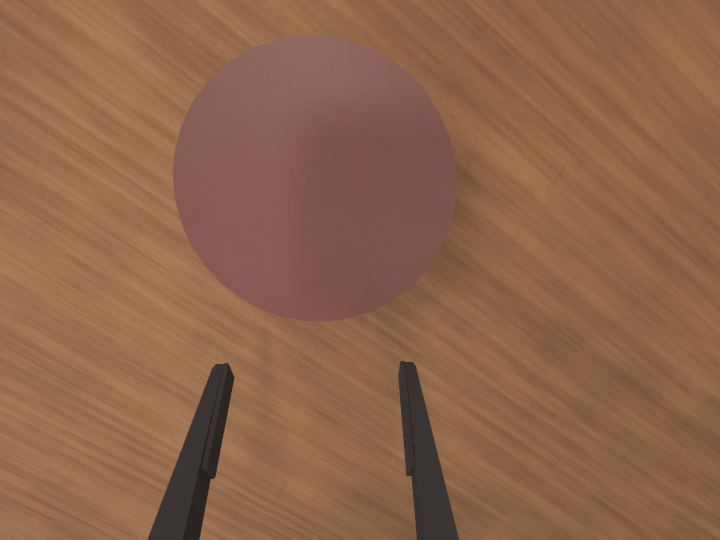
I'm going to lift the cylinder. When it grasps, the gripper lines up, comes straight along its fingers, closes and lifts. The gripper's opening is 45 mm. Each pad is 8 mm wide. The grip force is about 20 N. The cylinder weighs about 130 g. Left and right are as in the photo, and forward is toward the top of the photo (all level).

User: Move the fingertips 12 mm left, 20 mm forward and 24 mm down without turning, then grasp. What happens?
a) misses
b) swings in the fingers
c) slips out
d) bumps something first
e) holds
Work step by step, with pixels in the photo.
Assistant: Open fingertips: (207, 270) and (354, 270)
Their height above the table: 18 mm
Way in: a finger hits the cylinder at (355, 293).
Answer: d

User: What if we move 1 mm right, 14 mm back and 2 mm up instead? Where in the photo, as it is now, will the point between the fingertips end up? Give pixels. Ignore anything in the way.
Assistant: (321, 415)

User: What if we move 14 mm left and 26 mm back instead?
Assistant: (268, 448)

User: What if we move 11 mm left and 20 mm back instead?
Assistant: (278, 432)
